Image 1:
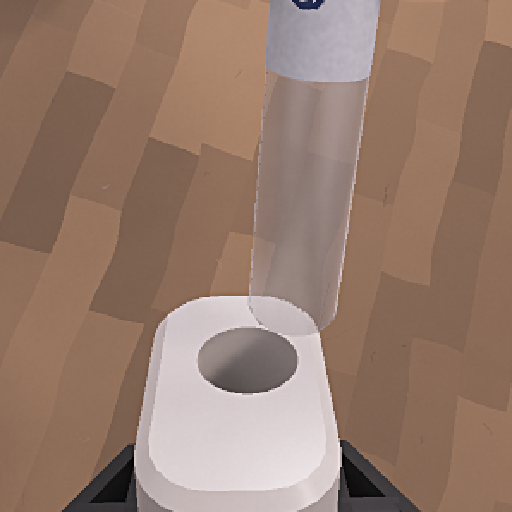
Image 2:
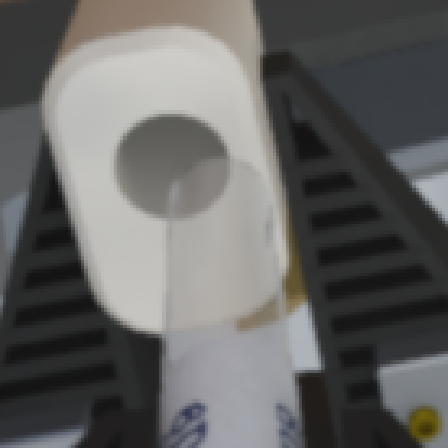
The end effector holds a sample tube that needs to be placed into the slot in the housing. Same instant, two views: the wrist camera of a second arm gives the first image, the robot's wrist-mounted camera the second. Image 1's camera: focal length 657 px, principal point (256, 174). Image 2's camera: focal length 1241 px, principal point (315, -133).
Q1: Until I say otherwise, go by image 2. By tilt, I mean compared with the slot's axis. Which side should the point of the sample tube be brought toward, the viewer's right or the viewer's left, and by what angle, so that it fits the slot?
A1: The viewer's right, 3°
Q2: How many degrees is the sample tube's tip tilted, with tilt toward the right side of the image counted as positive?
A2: -3°
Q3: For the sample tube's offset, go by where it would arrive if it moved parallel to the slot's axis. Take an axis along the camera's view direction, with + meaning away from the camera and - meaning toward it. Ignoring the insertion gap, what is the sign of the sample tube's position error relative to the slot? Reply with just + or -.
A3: -
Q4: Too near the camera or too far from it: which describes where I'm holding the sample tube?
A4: Too near the camera.
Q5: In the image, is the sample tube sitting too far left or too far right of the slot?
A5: Right
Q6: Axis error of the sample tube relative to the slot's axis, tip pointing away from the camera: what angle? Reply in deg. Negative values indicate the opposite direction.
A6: 0
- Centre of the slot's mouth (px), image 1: (247, 358)
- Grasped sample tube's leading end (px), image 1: (291, 310)
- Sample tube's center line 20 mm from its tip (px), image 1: (307, 165)
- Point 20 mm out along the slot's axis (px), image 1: (247, 223)
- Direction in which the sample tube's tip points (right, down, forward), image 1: [-0.07, 0.91, 0.41]
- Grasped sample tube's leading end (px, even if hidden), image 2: (219, 200)
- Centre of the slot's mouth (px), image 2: (172, 167)
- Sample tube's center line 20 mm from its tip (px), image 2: (224, 311)
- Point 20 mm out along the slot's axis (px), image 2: (157, 266)
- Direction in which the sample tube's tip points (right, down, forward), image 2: [-0.10, -0.25, 0.96]
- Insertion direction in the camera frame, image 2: [-0.04, -0.26, 0.97]
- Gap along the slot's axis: 8.0 mm
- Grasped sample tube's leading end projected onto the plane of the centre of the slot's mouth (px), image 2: (221, 163)
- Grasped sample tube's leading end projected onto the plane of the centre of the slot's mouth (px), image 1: (289, 361)
